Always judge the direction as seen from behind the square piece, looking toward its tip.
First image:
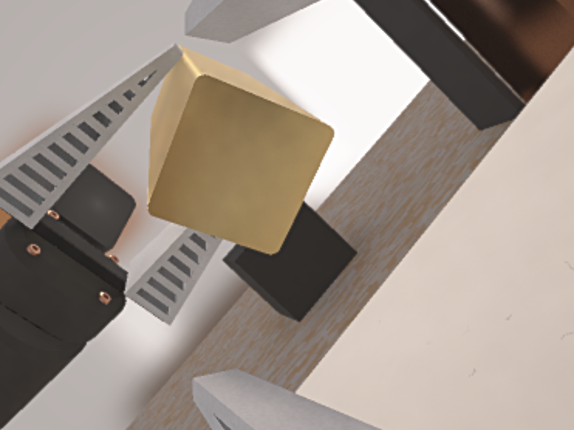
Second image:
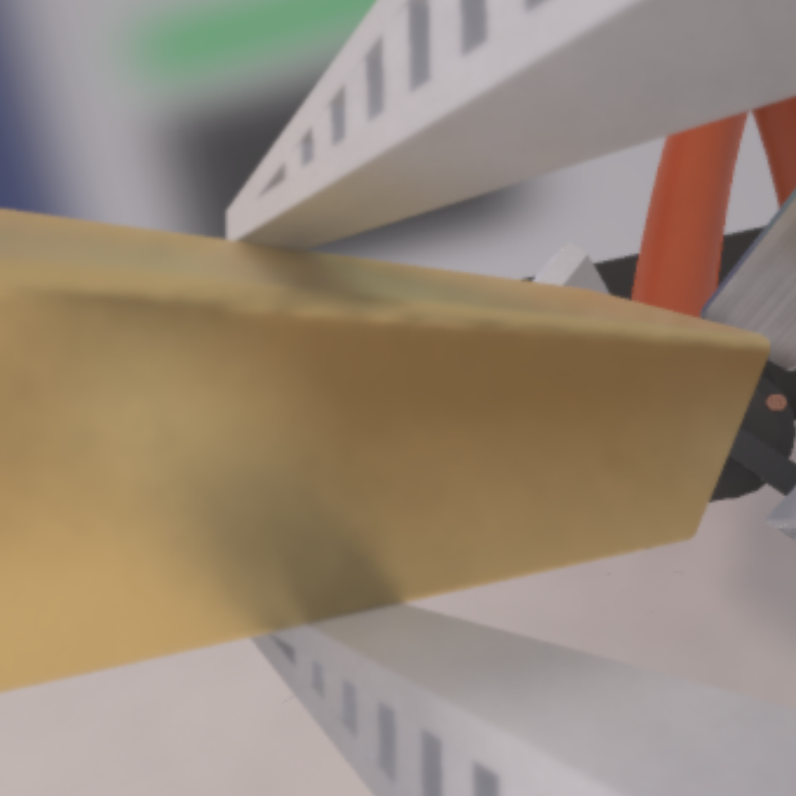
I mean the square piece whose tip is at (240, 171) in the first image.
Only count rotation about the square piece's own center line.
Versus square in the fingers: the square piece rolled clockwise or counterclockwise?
clockwise

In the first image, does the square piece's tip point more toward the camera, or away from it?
toward
